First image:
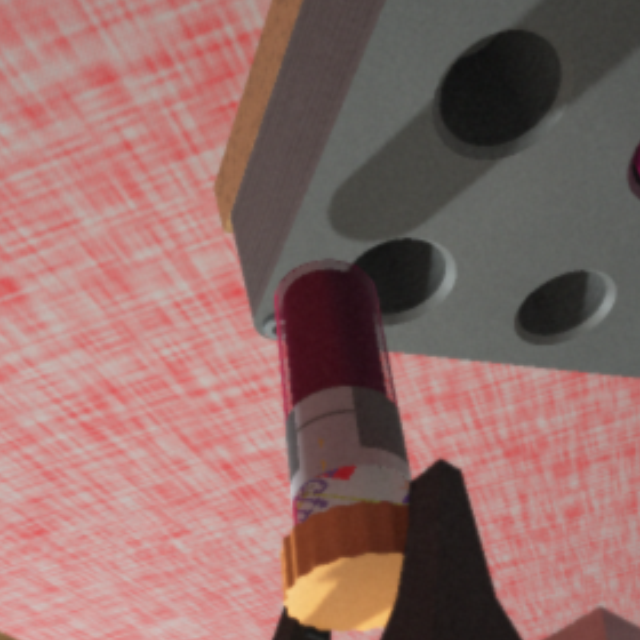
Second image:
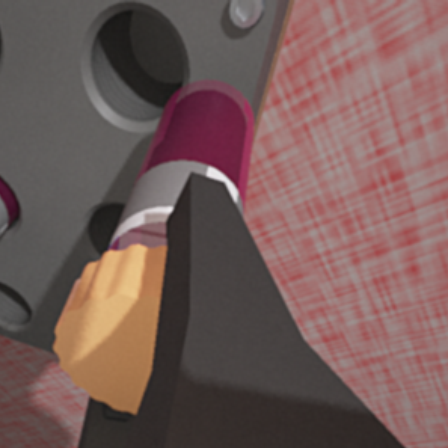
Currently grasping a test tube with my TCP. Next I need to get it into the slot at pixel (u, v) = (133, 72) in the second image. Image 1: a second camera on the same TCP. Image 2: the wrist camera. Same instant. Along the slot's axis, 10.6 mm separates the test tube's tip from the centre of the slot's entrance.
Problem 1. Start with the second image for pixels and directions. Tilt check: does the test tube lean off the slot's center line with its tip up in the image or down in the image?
Up

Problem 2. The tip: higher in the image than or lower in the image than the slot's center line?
Lower

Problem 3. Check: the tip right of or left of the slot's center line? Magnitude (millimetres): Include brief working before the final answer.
Tip at (206, 128), slot at (133, 72)
Gap along the axis ≈ 10.6 mm
Pushed straight in, it lands at (217, 109)
Its miss has a component of 86.8 px right
Scale that way ≈ 4.29 px/mm
Offset = 86.8 / 4.29 = 20.2 mm
=> Right, 20.2 mm

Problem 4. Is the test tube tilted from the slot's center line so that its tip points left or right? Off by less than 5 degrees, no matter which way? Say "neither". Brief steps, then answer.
Tip at (206, 128)
50 mm back along its center line: (166, 286)
If it were straight, that would be at (125, 267)
The difference has a component of 41.7 px right
At about 6.58 px/mm, that's 41.7 / 6.58 = 6.3 mm
Its back end leans asin(6.3 / 50) = 7° that way, so its tip points left
=> Left

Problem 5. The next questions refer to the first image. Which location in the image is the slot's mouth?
(397, 284)

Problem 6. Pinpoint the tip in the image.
(325, 296)

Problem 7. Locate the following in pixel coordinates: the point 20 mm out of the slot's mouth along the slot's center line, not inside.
(422, 355)

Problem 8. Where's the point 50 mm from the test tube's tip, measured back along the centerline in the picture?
(355, 510)

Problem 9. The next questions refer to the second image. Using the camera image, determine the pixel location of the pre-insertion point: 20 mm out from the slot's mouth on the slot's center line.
(100, 106)

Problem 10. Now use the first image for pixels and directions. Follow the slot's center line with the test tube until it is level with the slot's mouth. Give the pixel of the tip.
(314, 257)

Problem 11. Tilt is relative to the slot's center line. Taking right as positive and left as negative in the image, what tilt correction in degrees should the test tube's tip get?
-5°

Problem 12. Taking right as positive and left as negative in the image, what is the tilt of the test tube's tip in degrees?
5°

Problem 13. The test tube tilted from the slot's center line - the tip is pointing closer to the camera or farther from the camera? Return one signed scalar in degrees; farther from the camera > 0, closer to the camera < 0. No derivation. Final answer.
+6

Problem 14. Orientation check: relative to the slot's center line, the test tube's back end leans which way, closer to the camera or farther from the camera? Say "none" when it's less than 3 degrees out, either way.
Closer
